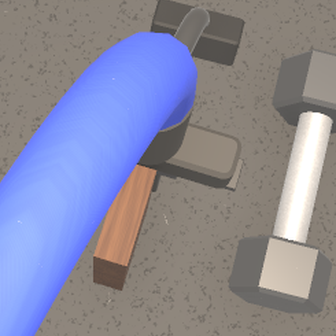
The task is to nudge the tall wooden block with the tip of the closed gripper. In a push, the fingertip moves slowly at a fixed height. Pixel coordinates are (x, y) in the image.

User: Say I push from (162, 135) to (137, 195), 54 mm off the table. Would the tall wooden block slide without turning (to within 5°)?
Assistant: Yes
